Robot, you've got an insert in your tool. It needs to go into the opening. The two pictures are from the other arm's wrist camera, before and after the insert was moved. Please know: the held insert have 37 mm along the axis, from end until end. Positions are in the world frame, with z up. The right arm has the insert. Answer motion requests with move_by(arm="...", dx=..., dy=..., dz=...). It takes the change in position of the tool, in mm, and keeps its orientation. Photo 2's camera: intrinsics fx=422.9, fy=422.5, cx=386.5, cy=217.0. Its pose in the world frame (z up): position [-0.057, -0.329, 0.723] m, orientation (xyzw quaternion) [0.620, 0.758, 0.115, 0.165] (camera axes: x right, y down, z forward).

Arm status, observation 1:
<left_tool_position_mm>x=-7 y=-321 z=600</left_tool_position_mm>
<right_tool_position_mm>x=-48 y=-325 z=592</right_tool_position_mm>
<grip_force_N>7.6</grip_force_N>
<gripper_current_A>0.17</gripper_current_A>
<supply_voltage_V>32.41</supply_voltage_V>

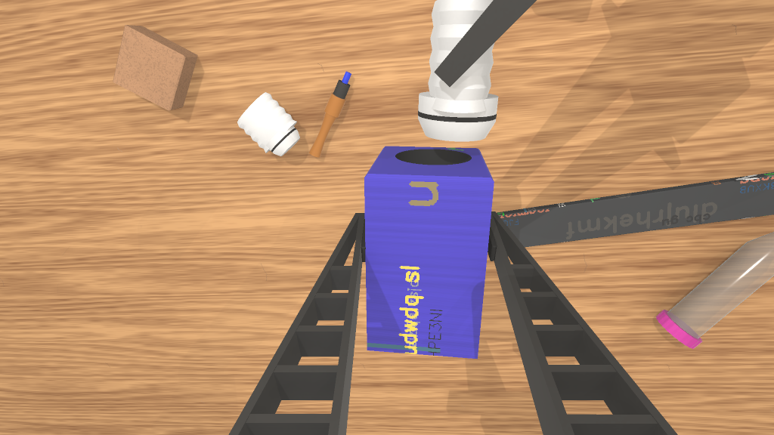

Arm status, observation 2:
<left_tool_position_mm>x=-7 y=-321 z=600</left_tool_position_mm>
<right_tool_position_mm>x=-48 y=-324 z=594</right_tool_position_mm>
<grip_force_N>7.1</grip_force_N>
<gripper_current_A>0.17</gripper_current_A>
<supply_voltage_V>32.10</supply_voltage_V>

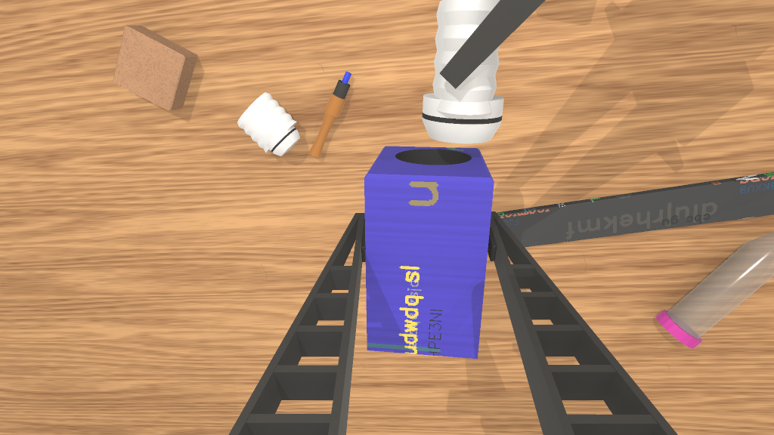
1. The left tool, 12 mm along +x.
move_by(arm="left", dx=12, dy=0, dz=0)
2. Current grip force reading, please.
7.1 N
